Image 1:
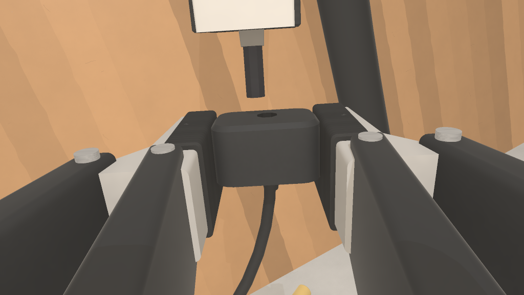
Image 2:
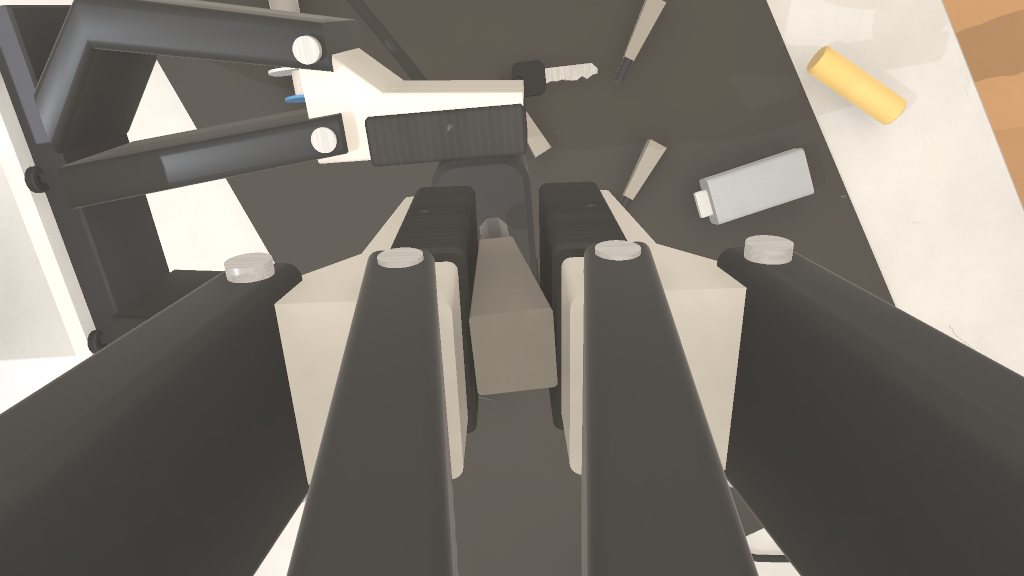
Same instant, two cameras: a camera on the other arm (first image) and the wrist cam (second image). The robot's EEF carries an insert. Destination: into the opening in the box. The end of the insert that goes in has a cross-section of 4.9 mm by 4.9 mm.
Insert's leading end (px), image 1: (255, 96)
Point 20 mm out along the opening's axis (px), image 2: (493, 275)
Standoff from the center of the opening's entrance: 5.1 mm
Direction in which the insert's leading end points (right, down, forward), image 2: [-0.08, -0.38, 0.92]
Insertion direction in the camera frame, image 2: [-0.02, -0.39, 0.92]

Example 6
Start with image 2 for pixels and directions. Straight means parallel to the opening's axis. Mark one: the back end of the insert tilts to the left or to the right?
right

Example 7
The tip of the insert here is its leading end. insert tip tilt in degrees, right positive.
-4
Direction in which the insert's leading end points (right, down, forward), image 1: [0.06, 0.96, 0.26]
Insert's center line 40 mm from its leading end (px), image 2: (510, 327)
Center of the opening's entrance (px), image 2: (494, 235)

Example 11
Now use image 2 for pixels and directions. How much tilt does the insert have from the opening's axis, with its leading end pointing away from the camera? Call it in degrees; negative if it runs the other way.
0
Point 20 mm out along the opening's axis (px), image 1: (262, 38)
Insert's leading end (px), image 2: (493, 230)

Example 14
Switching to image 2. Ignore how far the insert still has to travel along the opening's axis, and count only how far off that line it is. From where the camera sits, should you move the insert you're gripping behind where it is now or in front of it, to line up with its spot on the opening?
Behind
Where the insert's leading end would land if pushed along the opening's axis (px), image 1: (257, 115)
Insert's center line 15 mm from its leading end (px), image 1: (252, 38)
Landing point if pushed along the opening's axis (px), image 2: (493, 222)
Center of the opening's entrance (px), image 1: (267, 114)

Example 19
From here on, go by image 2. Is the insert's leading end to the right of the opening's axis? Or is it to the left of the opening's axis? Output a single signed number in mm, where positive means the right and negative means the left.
-0.2

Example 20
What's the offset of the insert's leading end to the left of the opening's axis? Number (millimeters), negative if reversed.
0.2
